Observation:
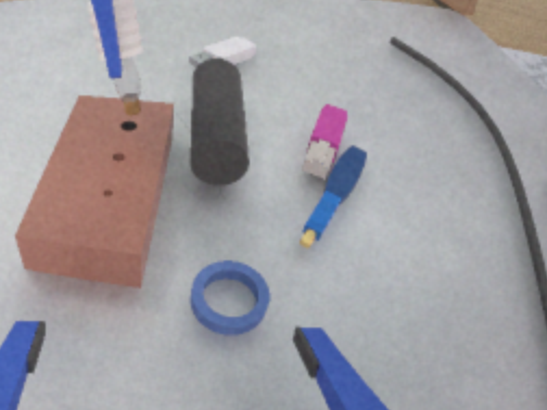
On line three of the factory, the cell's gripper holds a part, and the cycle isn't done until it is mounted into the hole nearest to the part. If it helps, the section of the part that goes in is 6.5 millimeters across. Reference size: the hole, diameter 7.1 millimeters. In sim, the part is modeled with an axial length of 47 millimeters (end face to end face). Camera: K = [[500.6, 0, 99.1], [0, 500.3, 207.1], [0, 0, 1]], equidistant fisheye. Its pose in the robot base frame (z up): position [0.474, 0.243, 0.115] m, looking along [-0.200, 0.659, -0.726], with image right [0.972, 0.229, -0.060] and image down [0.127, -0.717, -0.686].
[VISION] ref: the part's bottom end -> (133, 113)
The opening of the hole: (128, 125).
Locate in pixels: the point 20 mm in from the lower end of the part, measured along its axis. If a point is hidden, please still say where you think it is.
(123, 66)
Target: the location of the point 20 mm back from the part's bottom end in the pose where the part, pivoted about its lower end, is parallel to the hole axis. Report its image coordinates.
(132, 71)
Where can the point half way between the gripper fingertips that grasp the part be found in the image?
(117, 57)
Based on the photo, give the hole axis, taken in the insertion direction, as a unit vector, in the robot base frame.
[0.00, 0.00, -1.00]
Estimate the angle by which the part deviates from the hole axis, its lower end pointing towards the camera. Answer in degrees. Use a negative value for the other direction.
19
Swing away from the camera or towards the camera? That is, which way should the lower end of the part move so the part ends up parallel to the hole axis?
away
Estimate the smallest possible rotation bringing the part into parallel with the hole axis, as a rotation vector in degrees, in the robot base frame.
[16, 13, 0]
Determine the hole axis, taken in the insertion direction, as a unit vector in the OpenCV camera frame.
[0.06, 0.69, 0.73]
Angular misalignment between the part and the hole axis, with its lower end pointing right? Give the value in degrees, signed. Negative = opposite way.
10
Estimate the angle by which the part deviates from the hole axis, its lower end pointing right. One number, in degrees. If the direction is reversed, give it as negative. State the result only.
10
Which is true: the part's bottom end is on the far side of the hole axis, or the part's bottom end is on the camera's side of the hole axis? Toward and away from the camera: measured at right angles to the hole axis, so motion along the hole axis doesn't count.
camera's side
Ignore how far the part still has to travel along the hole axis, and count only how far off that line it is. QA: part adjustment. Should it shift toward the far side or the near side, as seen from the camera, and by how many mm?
Far side, 3 mm
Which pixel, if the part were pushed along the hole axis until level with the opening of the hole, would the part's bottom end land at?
(134, 130)
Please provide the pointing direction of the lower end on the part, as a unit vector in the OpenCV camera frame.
[0.21, 0.87, 0.45]
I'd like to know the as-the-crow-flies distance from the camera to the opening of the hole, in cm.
21.3 cm
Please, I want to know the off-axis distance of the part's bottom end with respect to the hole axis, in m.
0.004
